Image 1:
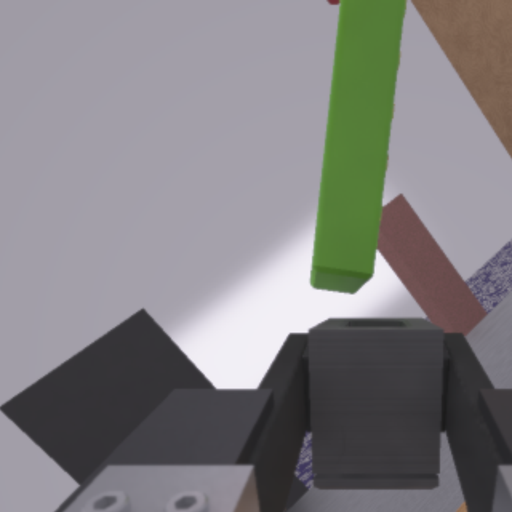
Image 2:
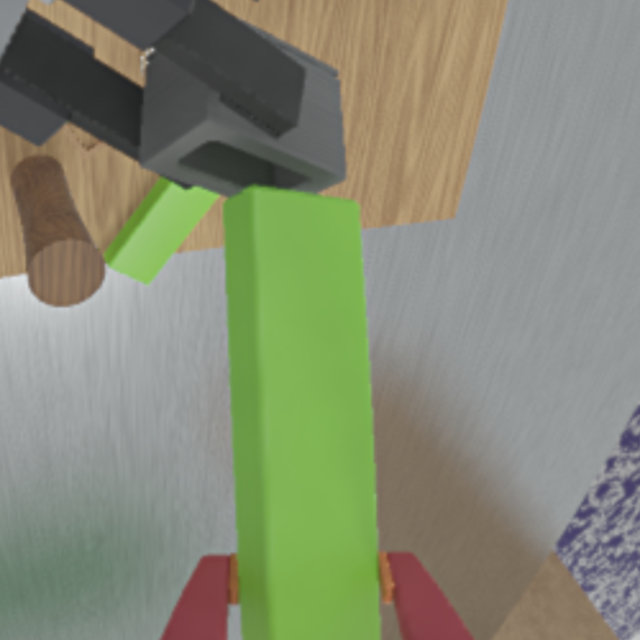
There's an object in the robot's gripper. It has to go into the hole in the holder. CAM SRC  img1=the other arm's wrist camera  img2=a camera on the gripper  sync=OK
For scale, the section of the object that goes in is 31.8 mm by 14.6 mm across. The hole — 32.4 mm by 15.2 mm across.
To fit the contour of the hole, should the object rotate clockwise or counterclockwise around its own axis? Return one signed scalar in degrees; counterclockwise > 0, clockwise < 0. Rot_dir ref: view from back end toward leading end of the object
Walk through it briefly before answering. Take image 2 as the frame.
Across its leading end, its midline runs from [238, 192] to [340, 205]
Matched to the hole, that would run from [244, 190] to [333, 208]
So it's rolled about 9° counterclockwise
Answer: -9
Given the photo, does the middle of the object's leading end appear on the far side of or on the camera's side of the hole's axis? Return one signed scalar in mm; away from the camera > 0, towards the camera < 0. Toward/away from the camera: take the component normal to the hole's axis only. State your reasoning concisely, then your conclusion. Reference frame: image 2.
Image 2: leading end at [291, 199], hole at [245, 172]
Image 1: leading end at [337, 284], hole at [375, 322]
Let g be the gap along the axis, d the offset away from image 2's camera, and s the offset to the right in image 2
s ≈ 11.3 mm
In image 2 it looks 6.5 mm out along the axis: 0.88 g + 0.47 d - 0.02 s = 6.5
In image 1 it looks -10.1 mm across the axis (right is positive): 0.74 d - 0.67 s = -10.1
Solving: g = 9.5 mm, d = -3.4 mm
Answer: -3.4
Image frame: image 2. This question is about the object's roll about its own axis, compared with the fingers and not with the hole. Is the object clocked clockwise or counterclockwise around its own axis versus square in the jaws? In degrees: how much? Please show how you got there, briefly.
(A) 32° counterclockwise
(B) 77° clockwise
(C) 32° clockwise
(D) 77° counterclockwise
Across its leading end, its midline runs from [238, 192] to [340, 205]
Square in the fingers, that would run from [230, 202] to [352, 197]
So it's rolled about 32° clockwise
Answer: C
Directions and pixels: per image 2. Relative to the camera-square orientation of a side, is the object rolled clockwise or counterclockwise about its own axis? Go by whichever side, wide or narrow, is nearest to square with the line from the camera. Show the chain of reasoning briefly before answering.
Across its leading end, its midline runs from [238, 192] to [340, 205]
Square to the camera, that would run from [230, 202] to [352, 196]
So it's rolled about 35° clockwise
Answer: clockwise
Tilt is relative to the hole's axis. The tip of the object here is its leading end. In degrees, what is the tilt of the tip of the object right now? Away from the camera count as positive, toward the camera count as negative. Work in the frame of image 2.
-10°
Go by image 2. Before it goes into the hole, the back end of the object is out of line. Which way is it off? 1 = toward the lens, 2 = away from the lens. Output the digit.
2
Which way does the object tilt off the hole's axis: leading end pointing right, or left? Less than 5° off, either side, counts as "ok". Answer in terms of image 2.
ok
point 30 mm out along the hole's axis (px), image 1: [375, 196]
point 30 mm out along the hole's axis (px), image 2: [246, 286]
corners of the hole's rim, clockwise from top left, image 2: [174, 164], [212, 140], [313, 180], [273, 200]
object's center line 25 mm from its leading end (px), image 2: [297, 302]
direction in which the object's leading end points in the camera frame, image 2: [-0.04, -0.99, 0.13]
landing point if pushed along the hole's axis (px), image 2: [290, 165]
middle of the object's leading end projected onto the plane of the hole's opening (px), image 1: [338, 320]
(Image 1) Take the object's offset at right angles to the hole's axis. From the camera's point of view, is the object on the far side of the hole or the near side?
The far side
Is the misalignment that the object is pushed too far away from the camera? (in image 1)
Yes
